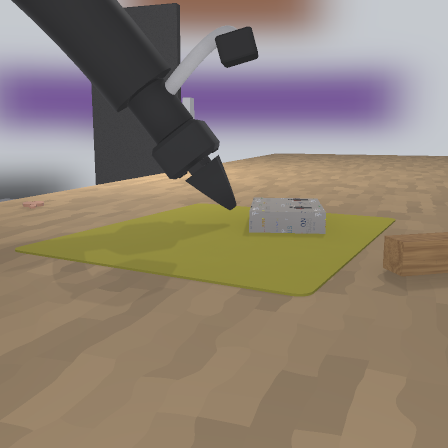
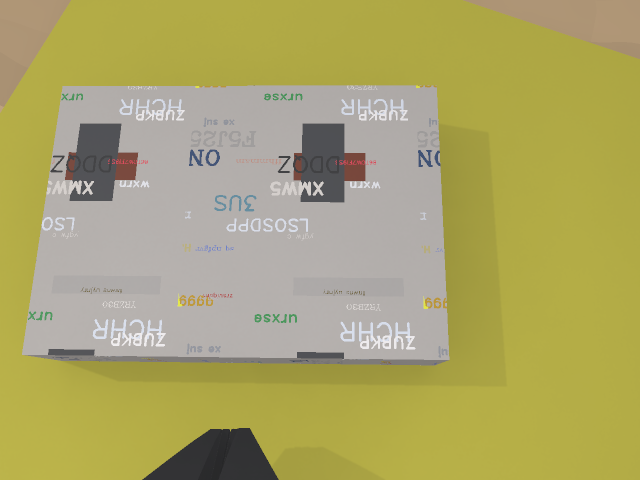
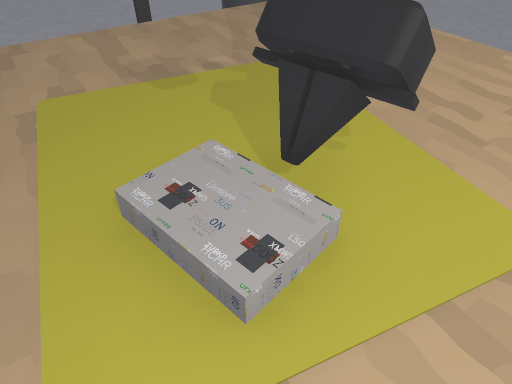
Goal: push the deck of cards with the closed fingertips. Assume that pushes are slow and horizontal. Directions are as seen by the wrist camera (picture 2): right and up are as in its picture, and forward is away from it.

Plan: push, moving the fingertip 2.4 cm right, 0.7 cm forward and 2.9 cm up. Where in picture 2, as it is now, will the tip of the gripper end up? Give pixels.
(337, 308)

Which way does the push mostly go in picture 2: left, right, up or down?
up

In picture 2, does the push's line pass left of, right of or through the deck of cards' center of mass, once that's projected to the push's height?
Right of it

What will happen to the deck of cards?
It slides, and turns counterclockwise by about 15° (seen from above).

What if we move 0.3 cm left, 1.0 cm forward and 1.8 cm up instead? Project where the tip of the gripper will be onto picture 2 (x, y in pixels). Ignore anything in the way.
(227, 350)

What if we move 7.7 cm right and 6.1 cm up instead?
(580, 168)

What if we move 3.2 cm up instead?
(232, 298)
